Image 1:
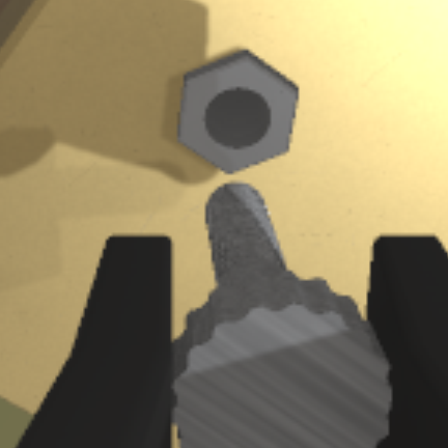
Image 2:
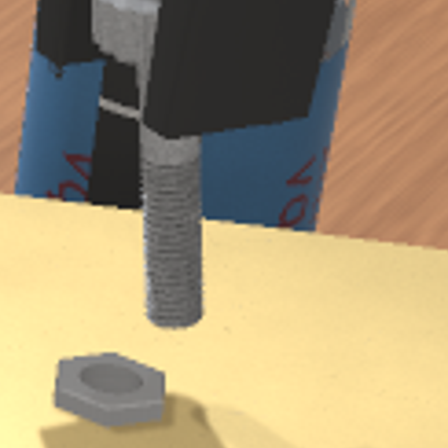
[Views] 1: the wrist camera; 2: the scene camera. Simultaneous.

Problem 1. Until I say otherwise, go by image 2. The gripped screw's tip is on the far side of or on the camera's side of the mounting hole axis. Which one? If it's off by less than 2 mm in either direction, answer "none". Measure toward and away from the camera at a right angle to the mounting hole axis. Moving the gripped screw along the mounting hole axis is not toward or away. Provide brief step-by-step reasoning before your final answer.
Image 2: tip at [174, 315], mounting hole at [111, 378]
Image 1: tip at [235, 210], mounting hole at [237, 118]
Let g be the gap along the axis, d the offset away from image 2's camera, and s the offset to the right in image 2
s ≈ 7.3 mm
In image 2 it looks 9.7 mm out along the axis: 0.89 g + 0.46 d = 9.7
In image 1 it looks -1.7 mm across the axis (right is positive): 0.69 d - 0.73 s = -1.7
Solving: g = 8.2 mm, d = 5.3 mm
=> far side
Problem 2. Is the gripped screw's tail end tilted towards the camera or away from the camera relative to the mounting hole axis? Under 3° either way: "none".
towards
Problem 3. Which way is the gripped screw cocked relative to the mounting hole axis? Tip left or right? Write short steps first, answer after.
Tip at [174, 315]
20 mm back along its center line: [171, 186]
If it were straight, that would be at [194, 182]
The difference has a component of 22.7 px left
At about 7.57 px/mm, that's 22.7 / 7.57 = 3.0 mm
Its tail end leans asin(3.0 / 20) = 9° that way, so its tip points right
=> right
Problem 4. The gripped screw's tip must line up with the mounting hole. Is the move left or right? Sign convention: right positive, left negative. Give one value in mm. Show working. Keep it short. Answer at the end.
Tip at [174, 315], mounting hole at [111, 378]
Gap along the axis ≈ 8.2 mm
Pushed straight in, it lands at [166, 369]
Its miss has a component of 53.8 px right
Scale that way ≈ 7.38 px/mm
Offset = 53.8 / 7.38 = 7.3 mm
=> -7.3
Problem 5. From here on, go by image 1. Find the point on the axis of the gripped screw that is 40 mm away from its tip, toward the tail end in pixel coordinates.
[270, 354]
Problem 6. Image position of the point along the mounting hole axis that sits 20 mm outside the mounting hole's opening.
[246, 192]
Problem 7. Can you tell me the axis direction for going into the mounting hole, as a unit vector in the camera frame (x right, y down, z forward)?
[0.00, -0.50, 0.87]
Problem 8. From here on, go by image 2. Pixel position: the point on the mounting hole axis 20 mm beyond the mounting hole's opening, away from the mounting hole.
[129, 246]
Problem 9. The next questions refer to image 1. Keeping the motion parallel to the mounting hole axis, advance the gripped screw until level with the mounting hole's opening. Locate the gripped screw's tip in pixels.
[232, 180]
